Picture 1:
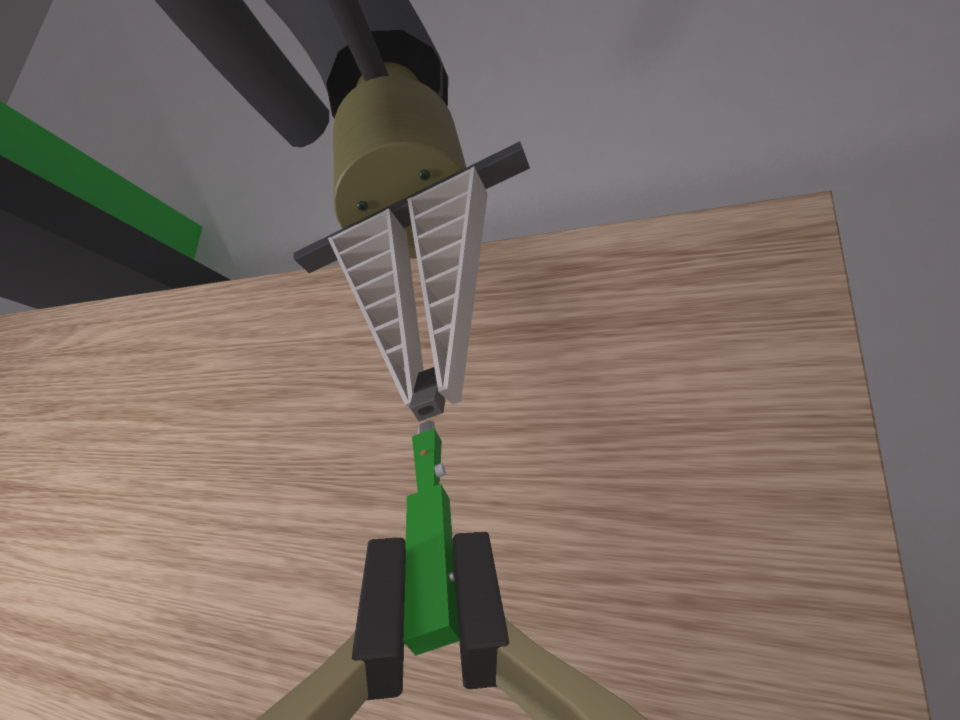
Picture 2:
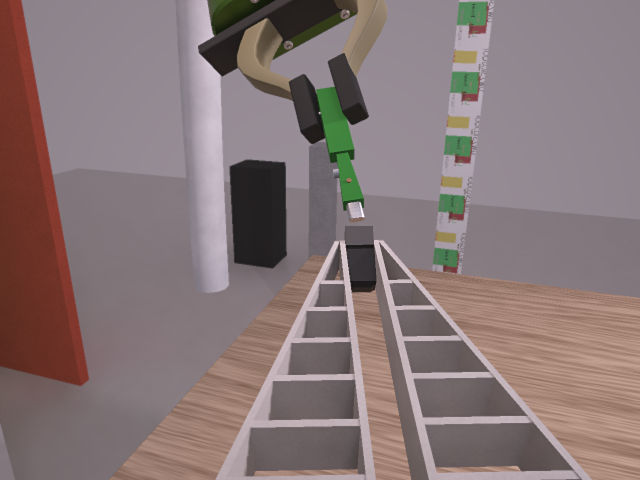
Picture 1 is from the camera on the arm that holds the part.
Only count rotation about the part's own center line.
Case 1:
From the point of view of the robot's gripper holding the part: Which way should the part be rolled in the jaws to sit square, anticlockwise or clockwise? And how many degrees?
23° clockwise
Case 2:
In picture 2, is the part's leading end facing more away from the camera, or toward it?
toward
